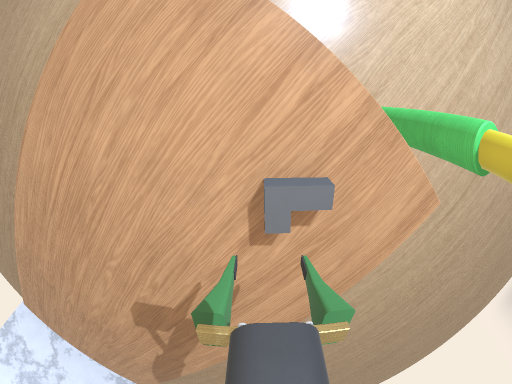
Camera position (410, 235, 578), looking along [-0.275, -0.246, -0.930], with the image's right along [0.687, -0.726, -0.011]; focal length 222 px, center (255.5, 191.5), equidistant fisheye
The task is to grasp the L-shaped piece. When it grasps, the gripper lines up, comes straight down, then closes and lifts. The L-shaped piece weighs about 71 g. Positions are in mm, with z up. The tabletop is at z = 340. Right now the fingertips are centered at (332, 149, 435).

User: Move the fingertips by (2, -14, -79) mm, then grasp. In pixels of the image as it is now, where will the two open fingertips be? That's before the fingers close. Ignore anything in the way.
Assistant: (253, 221) and (299, 221)

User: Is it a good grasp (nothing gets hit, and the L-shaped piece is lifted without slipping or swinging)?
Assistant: Yes.
